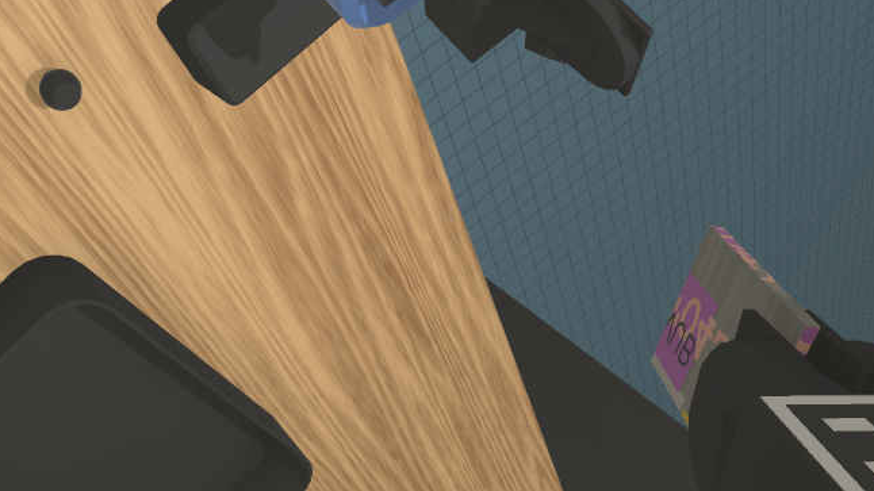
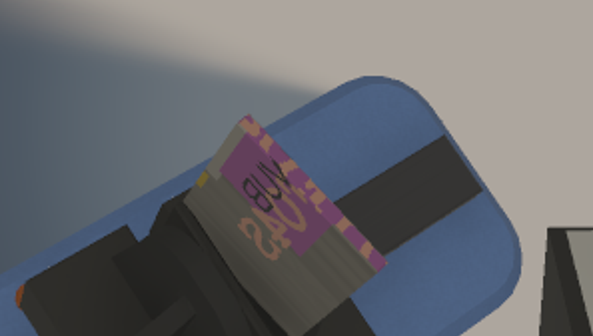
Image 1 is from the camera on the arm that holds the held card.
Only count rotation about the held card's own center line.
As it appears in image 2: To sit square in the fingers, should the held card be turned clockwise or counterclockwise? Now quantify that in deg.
10° clockwise
